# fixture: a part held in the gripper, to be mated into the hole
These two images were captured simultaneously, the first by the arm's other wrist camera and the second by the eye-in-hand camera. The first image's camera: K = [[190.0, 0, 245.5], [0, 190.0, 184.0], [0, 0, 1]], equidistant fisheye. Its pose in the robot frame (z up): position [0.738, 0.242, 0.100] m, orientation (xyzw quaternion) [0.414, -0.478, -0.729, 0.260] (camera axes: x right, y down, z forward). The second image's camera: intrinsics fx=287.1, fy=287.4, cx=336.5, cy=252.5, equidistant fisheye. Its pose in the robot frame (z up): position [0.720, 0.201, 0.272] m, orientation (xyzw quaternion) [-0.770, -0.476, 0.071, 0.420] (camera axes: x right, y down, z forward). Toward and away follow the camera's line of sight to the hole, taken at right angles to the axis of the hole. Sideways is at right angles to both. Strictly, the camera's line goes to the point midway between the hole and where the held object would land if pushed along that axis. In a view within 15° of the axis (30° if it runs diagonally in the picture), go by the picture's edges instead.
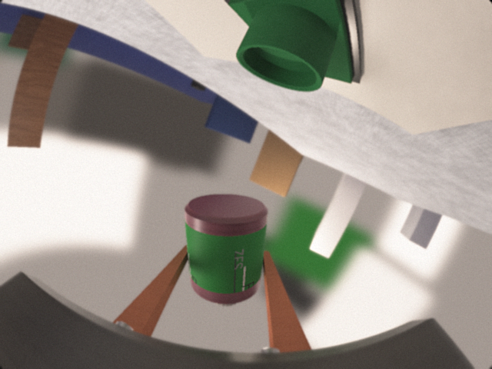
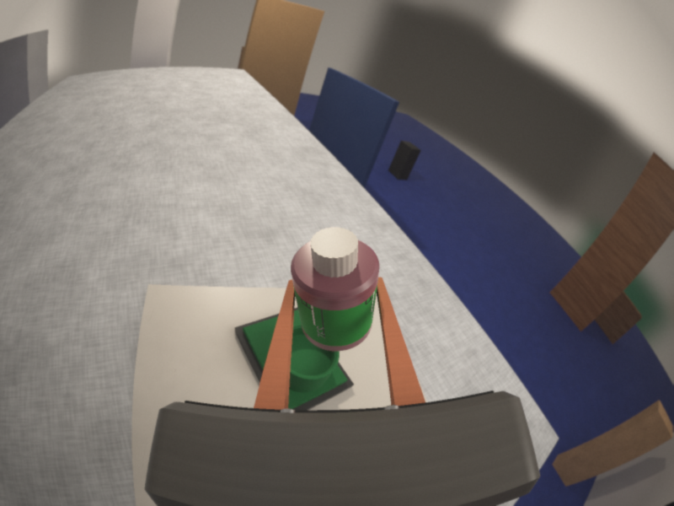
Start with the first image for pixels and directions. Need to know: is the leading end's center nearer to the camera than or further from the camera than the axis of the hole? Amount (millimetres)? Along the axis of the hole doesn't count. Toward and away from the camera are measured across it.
Nearer, 24 mm
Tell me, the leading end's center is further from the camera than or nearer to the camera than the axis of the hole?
Nearer
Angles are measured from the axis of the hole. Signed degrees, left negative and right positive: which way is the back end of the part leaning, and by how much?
+18°
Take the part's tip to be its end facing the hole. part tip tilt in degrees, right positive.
-18
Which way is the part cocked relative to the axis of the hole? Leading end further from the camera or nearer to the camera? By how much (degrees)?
Further, 1°
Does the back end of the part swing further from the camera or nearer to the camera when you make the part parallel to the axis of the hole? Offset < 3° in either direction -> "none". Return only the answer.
none
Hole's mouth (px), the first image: x=278, y=71
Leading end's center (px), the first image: x=226, y=203
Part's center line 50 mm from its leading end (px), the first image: x=225, y=279
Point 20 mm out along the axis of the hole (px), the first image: x=267, y=97
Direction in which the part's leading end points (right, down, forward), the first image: [0.05, -0.98, -0.20]
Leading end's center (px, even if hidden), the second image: x=336, y=321
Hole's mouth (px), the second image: x=308, y=349
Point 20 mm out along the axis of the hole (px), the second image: x=313, y=338
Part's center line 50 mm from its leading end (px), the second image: x=334, y=263
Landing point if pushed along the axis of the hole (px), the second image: x=307, y=374
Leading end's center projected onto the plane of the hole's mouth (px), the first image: x=284, y=54
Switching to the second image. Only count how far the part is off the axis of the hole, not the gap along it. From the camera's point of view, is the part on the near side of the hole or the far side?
The near side.
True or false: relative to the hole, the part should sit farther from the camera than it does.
True
